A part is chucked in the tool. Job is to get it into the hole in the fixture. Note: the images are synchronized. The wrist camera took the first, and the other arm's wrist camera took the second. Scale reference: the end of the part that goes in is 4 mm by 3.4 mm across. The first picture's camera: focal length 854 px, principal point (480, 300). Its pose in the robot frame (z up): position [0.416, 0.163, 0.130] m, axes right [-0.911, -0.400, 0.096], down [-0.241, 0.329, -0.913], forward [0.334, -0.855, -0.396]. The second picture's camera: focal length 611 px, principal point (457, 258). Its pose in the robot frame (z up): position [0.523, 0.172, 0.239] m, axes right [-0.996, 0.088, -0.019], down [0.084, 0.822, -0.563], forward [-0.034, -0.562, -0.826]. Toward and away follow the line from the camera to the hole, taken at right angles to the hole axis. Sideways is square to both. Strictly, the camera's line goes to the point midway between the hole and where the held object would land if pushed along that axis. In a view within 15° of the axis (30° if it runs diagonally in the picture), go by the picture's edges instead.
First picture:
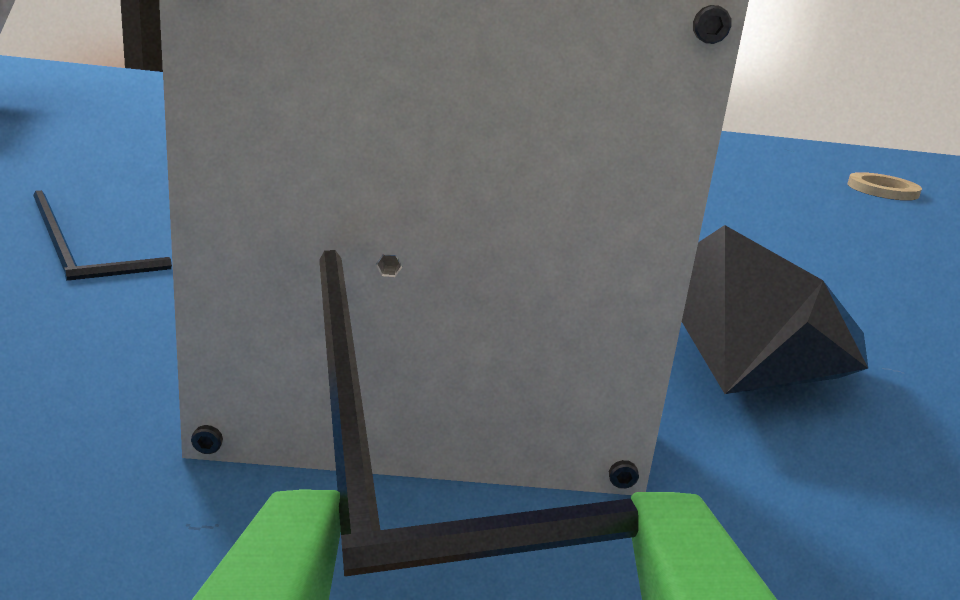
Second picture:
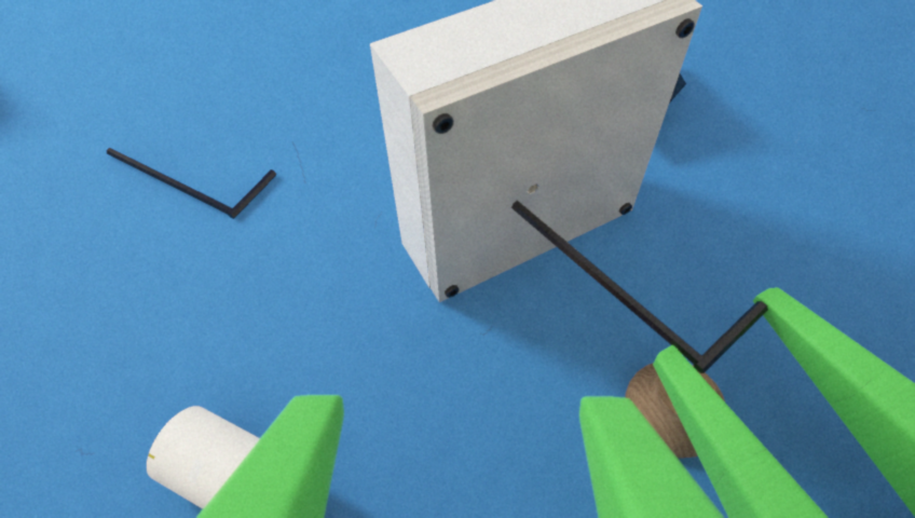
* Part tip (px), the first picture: (330, 258)
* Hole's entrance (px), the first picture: (389, 265)
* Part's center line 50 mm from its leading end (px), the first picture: (345, 398)
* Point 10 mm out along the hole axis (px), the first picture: (383, 286)
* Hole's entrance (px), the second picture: (533, 189)
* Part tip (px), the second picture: (514, 204)
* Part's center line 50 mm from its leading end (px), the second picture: (624, 297)
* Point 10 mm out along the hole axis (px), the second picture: (548, 208)
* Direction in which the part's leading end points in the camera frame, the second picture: [-0.64, -0.62, 0.44]
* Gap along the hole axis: 4 mm
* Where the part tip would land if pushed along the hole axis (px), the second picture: (508, 196)
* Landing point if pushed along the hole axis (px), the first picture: (333, 251)
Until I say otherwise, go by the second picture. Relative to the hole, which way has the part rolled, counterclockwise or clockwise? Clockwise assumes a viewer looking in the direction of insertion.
Counterclockwise
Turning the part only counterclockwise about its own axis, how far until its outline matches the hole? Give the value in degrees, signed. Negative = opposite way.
-5.5
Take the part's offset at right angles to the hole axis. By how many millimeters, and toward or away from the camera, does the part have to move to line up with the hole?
6 mm away from the camera.
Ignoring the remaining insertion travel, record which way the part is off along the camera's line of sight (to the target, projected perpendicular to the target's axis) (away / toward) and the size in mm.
Toward, 6 mm
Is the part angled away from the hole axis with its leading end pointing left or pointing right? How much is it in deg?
Left, 10.4 degrees
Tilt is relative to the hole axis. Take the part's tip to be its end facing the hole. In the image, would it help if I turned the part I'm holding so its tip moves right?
Yes
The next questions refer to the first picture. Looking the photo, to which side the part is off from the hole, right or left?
Left
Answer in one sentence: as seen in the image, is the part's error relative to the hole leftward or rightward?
Its error is leftward.
